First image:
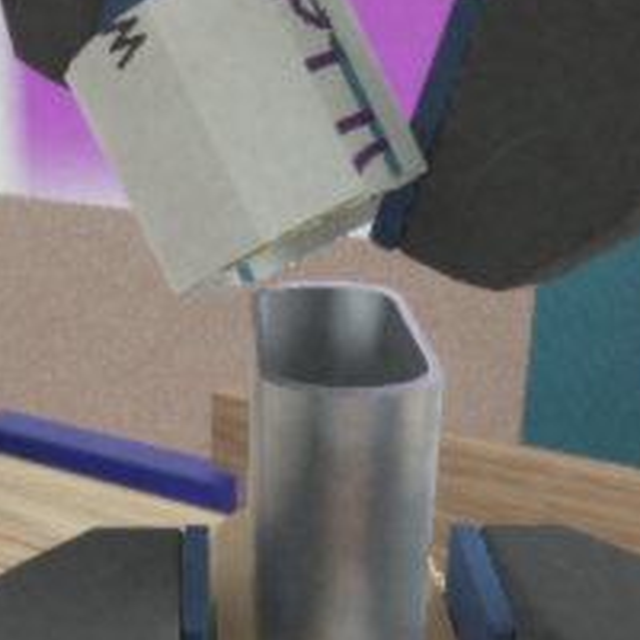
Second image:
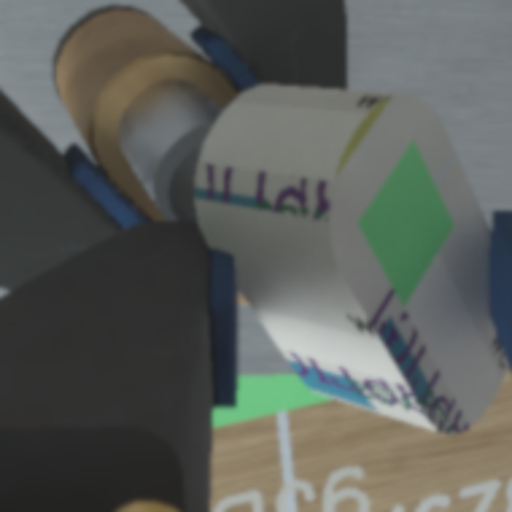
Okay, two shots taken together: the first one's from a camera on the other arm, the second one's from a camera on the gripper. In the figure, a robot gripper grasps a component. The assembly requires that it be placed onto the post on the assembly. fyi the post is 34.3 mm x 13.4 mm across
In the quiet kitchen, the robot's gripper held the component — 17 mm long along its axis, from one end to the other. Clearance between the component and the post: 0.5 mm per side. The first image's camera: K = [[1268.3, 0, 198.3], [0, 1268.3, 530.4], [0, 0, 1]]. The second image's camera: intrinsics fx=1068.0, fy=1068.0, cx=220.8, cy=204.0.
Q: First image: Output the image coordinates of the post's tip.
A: (337, 330)
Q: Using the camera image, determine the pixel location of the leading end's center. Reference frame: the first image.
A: (313, 241)
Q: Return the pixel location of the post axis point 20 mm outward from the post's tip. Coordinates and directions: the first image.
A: (347, 67)
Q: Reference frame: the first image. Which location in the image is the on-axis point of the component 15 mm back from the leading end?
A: (225, 63)
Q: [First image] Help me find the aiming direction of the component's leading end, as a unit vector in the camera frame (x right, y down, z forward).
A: [0.46, 0.88, 0.11]
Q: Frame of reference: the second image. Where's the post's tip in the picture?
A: (272, 244)
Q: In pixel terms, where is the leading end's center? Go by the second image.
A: (303, 248)
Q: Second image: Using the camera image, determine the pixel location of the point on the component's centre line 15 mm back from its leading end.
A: (419, 272)
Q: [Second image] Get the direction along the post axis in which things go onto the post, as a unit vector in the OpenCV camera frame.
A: [-0.25, -0.31, 0.92]
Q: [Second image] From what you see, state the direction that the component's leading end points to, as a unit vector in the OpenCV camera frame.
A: [-0.71, -0.13, 0.69]
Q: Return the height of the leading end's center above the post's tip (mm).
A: 7.3 mm
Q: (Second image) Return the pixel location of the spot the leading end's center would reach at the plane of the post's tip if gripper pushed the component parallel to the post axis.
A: (282, 226)
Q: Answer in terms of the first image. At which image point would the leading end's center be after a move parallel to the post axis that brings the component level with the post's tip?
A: (310, 333)
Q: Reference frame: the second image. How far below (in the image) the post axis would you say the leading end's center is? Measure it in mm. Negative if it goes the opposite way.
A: -2.1
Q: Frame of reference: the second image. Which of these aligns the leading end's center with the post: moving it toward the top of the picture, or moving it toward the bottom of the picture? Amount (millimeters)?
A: down, 2.1 mm
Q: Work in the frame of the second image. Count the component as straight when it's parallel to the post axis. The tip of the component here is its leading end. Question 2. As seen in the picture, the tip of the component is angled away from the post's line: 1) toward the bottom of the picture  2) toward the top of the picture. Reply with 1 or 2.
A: 1
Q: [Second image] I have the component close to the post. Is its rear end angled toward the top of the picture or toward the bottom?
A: Top
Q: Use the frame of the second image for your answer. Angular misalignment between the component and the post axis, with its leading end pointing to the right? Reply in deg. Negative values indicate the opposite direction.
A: -31
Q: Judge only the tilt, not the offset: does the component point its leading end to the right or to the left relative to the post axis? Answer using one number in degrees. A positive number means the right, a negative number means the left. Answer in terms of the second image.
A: -31
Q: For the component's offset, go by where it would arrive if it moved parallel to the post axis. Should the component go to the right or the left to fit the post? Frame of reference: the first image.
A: It should go to the right.
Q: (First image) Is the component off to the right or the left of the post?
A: It's off to the left.
